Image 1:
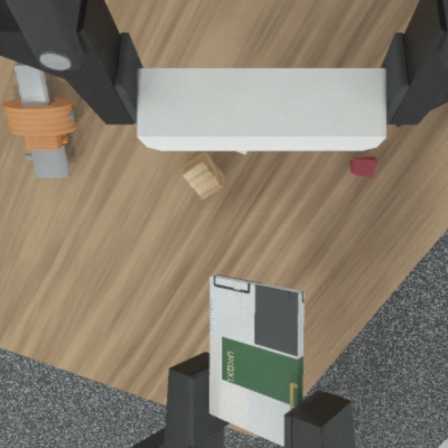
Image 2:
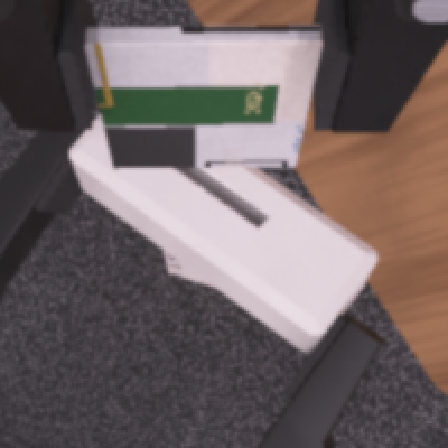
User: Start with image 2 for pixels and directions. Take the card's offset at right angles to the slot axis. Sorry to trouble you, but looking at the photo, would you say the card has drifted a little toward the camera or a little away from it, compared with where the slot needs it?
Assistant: toward
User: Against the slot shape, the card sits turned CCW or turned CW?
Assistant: CCW
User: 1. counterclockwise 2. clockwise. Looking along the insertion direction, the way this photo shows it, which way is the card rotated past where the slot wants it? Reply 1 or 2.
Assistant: 1
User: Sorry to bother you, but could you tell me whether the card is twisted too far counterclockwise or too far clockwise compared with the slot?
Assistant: Counterclockwise
